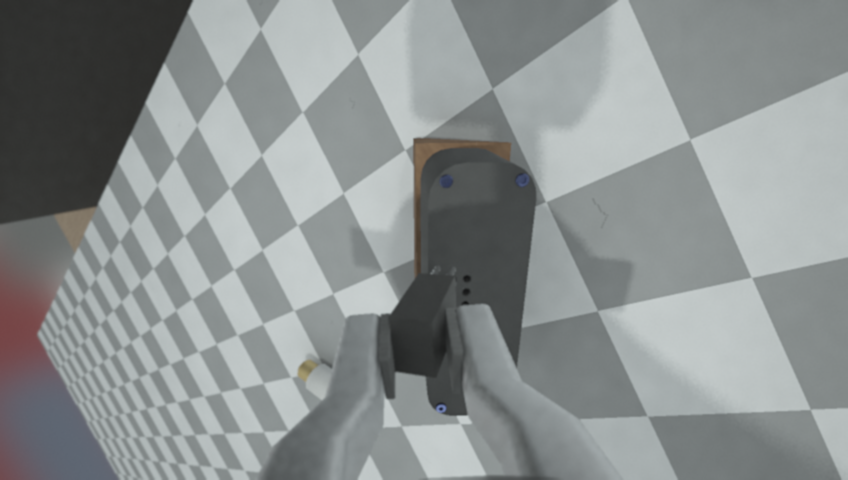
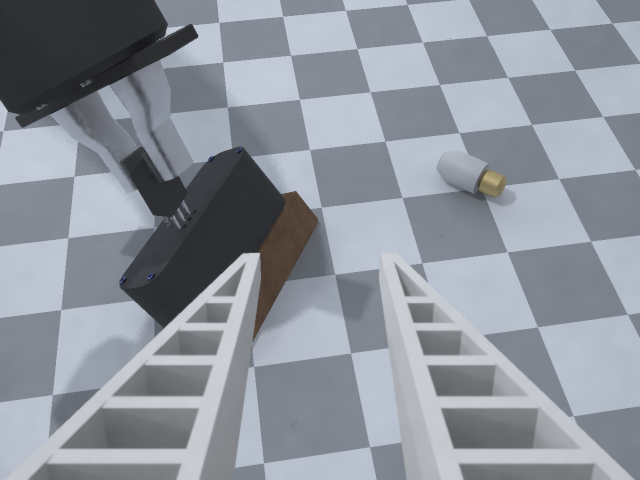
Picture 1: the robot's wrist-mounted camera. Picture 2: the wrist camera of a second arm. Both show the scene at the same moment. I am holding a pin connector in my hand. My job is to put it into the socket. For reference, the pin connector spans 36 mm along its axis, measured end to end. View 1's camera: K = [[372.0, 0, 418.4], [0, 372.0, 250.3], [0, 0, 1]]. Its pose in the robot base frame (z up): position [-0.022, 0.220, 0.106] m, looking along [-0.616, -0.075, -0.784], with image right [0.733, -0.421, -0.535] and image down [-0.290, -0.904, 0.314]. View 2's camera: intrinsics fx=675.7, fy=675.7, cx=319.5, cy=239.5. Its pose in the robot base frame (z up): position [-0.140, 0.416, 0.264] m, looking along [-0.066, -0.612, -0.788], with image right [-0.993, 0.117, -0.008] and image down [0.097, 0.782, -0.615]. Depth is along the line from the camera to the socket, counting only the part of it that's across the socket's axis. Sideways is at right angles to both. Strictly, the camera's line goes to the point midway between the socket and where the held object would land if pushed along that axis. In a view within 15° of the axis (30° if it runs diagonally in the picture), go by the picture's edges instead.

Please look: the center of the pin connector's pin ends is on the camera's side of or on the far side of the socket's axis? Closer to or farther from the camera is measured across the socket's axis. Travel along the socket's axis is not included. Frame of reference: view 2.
Camera's side
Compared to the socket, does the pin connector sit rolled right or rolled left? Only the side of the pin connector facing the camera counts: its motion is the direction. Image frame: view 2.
Right
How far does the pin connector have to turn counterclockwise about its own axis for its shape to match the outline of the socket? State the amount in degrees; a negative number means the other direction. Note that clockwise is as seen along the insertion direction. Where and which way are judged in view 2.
-4
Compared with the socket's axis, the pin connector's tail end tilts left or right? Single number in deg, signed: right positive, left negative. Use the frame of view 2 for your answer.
11
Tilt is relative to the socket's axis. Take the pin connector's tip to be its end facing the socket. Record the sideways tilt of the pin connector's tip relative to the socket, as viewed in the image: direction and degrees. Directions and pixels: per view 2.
Left, 11°
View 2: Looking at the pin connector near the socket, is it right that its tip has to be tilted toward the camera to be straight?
Yes
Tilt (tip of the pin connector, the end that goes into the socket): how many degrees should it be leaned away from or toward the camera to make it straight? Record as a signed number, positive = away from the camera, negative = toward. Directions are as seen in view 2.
-17°
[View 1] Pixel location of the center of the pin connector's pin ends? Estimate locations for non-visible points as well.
(446, 282)
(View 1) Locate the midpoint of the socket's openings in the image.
(459, 292)
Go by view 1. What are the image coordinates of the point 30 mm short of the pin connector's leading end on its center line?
(419, 333)
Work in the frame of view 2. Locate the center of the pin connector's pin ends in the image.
(179, 220)
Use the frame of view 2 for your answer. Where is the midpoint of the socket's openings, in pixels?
(186, 219)
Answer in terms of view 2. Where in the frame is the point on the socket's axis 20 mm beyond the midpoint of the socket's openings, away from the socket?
(160, 191)
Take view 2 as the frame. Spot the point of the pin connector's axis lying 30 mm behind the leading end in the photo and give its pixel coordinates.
(154, 174)
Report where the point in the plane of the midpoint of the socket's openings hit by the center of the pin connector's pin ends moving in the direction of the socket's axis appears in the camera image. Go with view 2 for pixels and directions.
(186, 227)
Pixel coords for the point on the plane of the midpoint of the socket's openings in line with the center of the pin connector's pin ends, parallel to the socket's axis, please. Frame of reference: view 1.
(444, 275)
